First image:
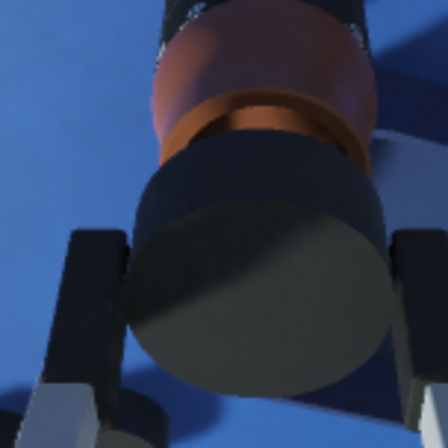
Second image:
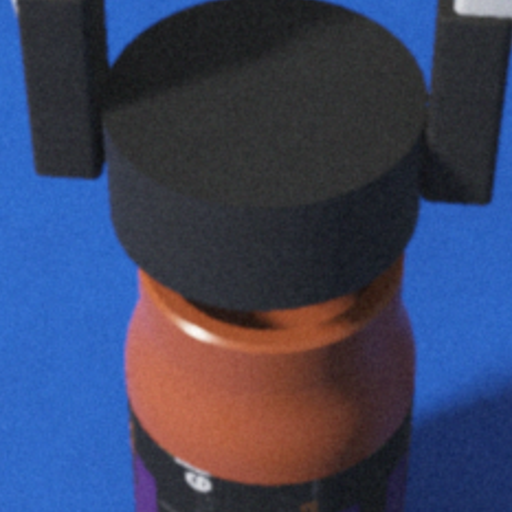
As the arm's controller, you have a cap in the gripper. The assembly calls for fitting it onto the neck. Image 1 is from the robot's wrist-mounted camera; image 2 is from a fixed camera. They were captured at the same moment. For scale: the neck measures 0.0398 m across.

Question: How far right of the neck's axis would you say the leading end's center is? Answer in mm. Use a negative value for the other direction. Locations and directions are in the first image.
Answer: -0.8

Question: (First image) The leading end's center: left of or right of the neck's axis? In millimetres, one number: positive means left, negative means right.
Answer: 0.8

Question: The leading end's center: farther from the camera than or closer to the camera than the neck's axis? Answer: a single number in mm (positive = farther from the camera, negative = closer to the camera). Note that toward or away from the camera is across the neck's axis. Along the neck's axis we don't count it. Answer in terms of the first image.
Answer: 2.3
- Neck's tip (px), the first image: (264, 180)
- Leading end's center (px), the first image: (260, 232)
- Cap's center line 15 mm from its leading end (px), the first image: (259, 288)
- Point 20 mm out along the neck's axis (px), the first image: (264, 251)
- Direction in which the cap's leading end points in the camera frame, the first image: [0.01, -0.67, 0.74]
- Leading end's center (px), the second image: (264, 200)
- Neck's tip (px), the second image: (270, 249)
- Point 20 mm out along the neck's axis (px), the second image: (271, 151)
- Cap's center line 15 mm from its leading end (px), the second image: (264, 121)
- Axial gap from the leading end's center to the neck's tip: 12.3 mm
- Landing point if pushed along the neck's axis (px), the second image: (263, 259)
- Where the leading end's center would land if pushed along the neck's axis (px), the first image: (260, 190)
